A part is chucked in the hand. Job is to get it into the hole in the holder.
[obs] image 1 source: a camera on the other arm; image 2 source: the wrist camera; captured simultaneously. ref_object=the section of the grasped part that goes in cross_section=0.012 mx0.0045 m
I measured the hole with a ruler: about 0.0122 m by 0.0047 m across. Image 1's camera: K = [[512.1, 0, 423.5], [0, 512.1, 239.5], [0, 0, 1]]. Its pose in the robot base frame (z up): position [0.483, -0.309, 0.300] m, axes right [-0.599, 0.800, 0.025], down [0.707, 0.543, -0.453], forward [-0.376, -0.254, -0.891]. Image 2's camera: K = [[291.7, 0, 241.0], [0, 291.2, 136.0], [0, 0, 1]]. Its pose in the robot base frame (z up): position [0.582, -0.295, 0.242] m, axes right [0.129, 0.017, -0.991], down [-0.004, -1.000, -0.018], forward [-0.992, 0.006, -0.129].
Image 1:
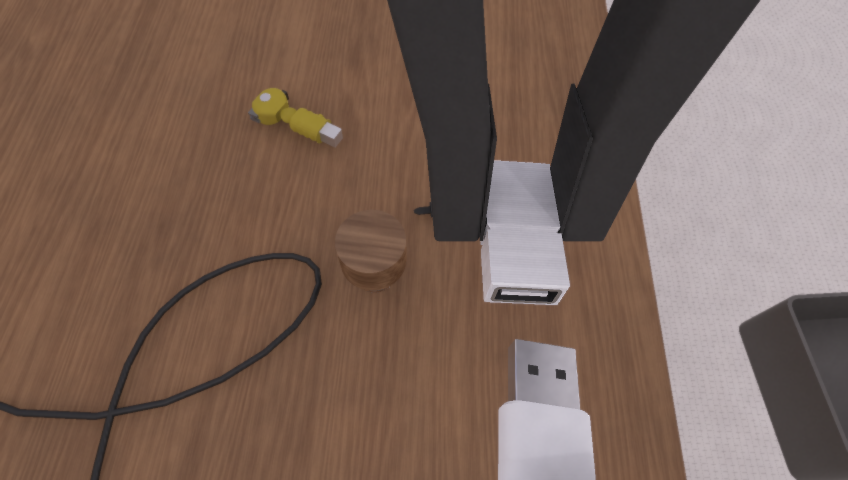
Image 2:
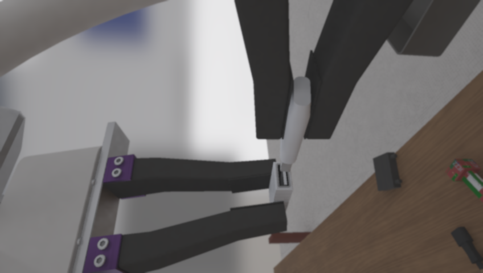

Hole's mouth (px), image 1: [525, 295]
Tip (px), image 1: [541, 347]
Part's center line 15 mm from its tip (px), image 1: [544, 427]
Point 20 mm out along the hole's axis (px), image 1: [536, 393]
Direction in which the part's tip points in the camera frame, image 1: [0.09, -0.82, 0.57]
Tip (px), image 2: [285, 160]
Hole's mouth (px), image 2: [283, 175]
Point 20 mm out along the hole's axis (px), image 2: [288, 153]
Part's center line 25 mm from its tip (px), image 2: [291, 132]
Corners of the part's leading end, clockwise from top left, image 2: [280, 149], [290, 149], [289, 172], [280, 171]
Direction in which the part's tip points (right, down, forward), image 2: [0.02, 0.52, 0.85]
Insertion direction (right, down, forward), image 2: [0.00, 0.59, 0.81]
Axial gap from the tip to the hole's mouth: 11.2 mm
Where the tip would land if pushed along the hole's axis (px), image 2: [282, 171]
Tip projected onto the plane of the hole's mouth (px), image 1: [534, 295]
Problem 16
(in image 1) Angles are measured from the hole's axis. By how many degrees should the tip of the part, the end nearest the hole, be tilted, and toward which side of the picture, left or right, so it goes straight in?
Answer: 4° to the left
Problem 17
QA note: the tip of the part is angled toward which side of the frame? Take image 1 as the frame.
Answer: Right
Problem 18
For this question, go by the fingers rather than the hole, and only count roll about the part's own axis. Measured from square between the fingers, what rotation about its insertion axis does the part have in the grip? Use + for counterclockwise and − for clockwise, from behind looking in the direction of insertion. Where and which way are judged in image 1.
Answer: -6°
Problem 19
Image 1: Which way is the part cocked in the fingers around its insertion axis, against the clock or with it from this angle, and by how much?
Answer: With the clock, 6°
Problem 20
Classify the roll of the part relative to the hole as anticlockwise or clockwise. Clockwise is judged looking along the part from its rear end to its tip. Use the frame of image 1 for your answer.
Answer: Clockwise
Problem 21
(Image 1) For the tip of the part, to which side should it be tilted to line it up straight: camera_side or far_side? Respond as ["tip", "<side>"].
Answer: ["tip", "camera_side"]
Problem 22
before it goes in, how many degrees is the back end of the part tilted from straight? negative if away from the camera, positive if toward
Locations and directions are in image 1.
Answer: +3°
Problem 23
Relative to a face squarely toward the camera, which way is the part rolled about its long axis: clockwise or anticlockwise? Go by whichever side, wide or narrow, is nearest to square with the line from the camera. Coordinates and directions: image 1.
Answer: Clockwise
